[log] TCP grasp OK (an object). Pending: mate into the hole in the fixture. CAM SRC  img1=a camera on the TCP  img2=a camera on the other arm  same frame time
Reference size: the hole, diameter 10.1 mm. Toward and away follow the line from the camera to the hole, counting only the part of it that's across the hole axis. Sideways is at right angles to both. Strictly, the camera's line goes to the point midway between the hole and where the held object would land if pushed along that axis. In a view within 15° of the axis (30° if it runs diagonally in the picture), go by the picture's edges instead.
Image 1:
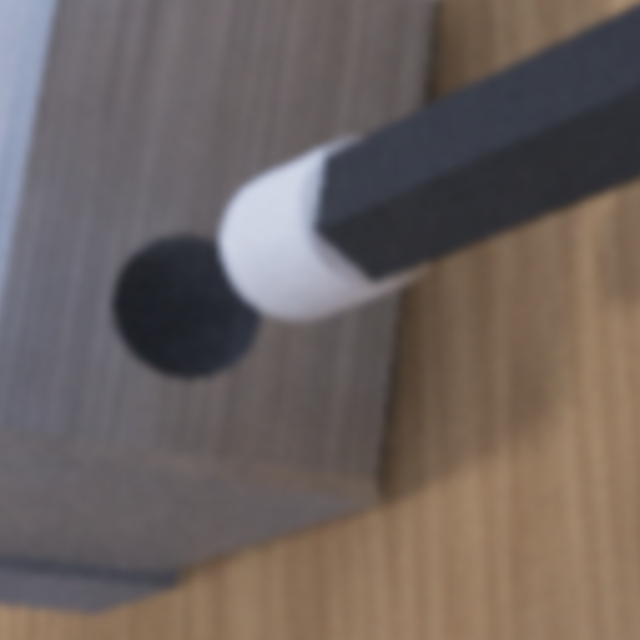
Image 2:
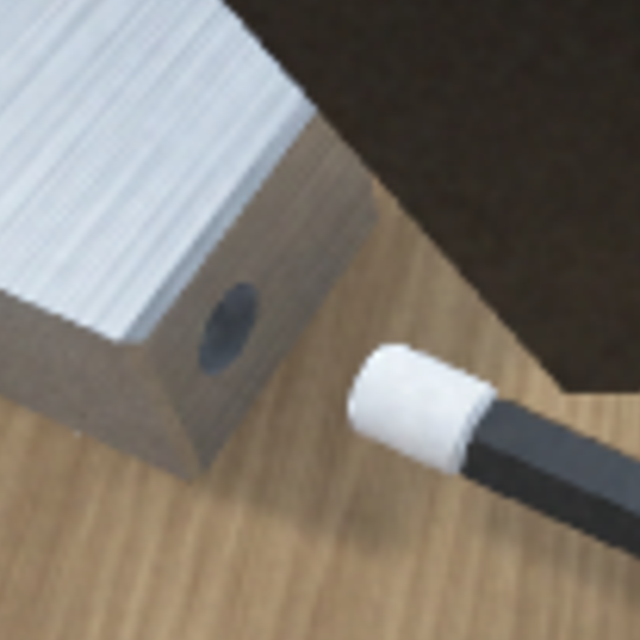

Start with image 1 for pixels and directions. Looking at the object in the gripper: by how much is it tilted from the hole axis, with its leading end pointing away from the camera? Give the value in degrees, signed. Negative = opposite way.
-2
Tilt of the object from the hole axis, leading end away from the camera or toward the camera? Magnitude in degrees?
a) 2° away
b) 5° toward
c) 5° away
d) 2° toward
d
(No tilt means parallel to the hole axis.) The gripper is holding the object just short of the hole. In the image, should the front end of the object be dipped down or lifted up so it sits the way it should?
down
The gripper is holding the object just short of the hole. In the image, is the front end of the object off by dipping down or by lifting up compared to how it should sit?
up
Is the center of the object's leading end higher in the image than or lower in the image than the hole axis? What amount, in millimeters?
0 mm
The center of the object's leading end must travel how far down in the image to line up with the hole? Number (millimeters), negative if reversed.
0
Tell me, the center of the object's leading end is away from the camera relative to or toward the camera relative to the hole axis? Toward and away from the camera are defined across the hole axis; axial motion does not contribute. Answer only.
away
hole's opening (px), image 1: (188, 306)
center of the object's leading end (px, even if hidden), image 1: (289, 249)
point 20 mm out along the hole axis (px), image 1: (311, 243)
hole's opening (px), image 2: (229, 328)
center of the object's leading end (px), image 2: (368, 383)
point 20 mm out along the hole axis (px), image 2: (407, 405)
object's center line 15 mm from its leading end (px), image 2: (505, 446)
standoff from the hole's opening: 15 mm
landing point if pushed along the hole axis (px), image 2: (234, 325)
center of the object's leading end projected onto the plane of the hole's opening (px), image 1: (198, 297)
